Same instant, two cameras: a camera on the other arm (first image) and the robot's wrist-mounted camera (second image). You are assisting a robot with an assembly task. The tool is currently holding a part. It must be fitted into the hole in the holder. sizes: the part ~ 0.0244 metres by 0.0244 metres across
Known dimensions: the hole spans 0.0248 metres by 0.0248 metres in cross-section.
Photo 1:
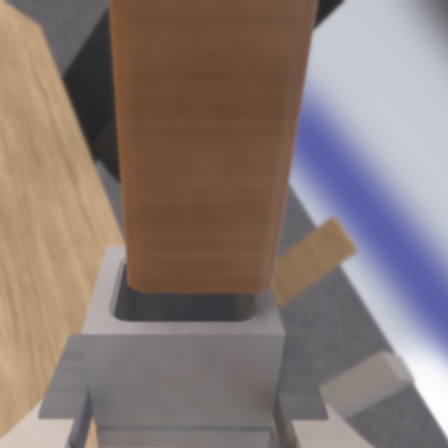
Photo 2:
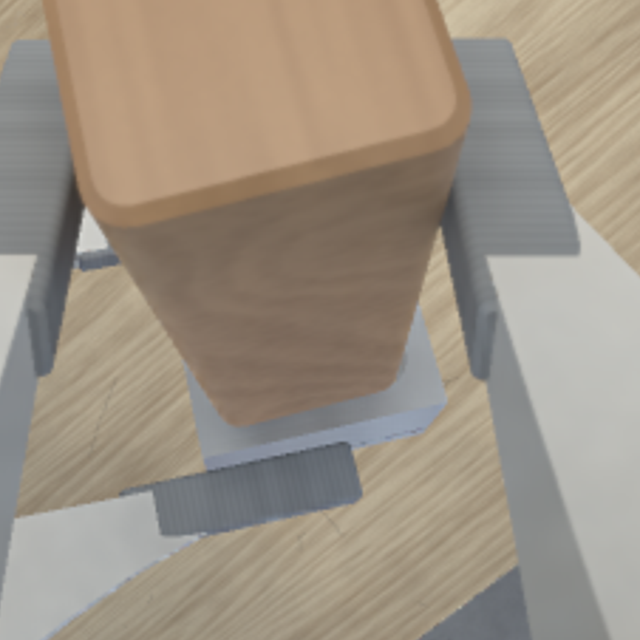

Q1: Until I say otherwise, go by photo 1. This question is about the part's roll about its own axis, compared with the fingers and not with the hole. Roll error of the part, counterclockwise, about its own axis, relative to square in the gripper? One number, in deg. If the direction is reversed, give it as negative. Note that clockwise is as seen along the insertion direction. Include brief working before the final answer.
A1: Across its tip, its midline runs from (137, 258) to (258, 259)
Square in the fingers, that would run from (139, 251) to (258, 267)
So it's rolled about 14° counterclockwise
Answer: 14

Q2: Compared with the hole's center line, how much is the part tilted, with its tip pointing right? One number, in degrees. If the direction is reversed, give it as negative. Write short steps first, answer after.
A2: Tip at (197, 259)
30 mm back along its center line: (205, 77)
If it were straight, that would be at (202, 75)
The difference has a component of 3.3 px right
At about 6.86 px/mm, that's 3.3 / 6.86 = 0.5 mm
Its rear end leans asin(0.5 / 30) = 1° that way, so its tip points left
Answer: -1

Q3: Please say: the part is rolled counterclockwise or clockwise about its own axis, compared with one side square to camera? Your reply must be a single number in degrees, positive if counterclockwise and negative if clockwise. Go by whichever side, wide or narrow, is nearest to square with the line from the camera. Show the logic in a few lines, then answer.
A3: Across its tip, its midline runs from (137, 258) to (258, 259)
Square to the camera, that would run from (137, 257) to (258, 261)
So it's rolled about 3° counterclockwise
Answer: 3

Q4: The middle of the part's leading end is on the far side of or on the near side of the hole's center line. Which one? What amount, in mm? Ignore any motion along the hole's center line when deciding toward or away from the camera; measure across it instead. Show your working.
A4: Photo 1: tip at (197, 259), hole at (182, 283)
Photo 2: tip at (289, 319), hole at (295, 307)
Let g be the gap along the axis, d the offset away from photo 1's camera, and s the offset to the right in photo 1
s ≈ 2.8 mm
In photo 1 it looks 4.4 mm out along the axis: 0.87 g + 0.49 d - 0.01 s = 4.4
In photo 2 it looks -0.7 mm across the axis (right is positive): 0.95 d + 0.32 s = -0.7
Solving: g = 6.0 mm, d = -1.7 mm
Answer: near side, 1.7 mm

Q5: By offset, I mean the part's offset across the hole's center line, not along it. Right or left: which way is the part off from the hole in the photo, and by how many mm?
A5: Right, 2.8 mm

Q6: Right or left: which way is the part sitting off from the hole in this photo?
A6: right

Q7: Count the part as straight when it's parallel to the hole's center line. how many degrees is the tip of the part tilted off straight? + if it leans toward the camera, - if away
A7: -3°

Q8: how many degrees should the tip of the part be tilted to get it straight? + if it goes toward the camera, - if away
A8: +3°
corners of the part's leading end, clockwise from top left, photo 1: (140, 230), (251, 231), (267, 293), (133, 293)
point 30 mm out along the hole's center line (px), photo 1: (183, 117)
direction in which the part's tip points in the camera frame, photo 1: [-0.01, 0.77, 0.63]
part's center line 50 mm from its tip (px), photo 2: (271, 212)
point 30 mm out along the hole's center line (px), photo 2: (302, 245)
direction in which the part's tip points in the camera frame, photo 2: [0.09, 0.41, 0.91]
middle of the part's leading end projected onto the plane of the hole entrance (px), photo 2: (288, 329)
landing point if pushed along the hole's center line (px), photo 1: (197, 287)
